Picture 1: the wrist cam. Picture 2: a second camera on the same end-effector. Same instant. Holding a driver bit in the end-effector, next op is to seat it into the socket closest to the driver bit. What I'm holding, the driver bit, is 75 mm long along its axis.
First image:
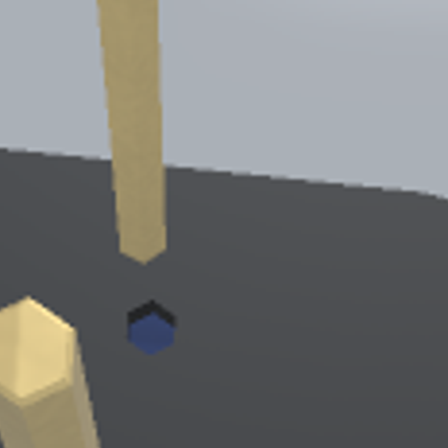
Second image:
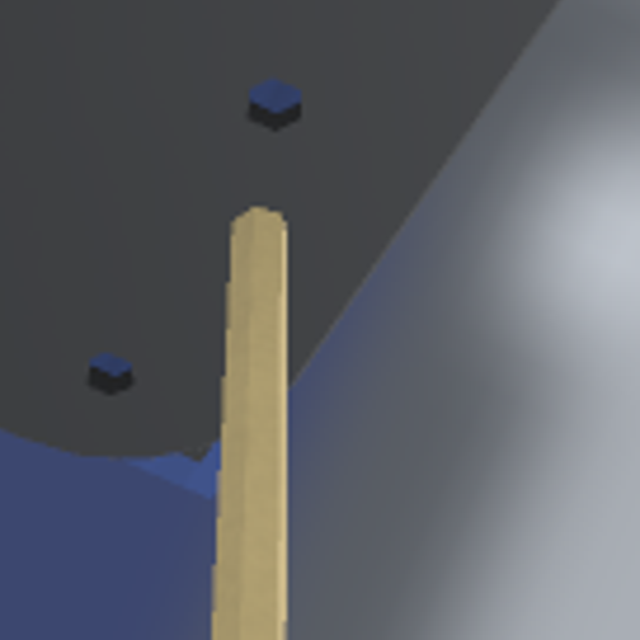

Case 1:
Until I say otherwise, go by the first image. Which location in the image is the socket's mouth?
[151, 327]
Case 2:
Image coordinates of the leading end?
[142, 238]
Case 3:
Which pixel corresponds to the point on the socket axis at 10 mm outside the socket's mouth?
[146, 274]
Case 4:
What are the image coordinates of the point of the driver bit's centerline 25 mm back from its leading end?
[127, 1]
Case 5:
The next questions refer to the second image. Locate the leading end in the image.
[260, 227]
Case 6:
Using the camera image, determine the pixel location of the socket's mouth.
[273, 104]
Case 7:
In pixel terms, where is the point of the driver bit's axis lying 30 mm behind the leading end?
[250, 576]
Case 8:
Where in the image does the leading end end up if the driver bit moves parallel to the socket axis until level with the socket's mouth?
[272, 102]
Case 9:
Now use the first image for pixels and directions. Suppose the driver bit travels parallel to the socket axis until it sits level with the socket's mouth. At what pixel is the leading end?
[149, 329]
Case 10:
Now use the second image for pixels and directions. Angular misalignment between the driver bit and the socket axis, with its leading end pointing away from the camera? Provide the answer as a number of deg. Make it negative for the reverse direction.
-1
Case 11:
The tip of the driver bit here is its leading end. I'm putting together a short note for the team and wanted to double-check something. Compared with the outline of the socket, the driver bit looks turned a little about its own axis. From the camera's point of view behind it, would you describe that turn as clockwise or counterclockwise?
Counterclockwise
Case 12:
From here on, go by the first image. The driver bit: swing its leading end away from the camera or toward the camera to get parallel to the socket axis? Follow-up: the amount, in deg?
Away, 3 degrees
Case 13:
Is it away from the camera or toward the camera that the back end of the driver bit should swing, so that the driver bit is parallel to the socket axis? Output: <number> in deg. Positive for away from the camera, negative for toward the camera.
-3
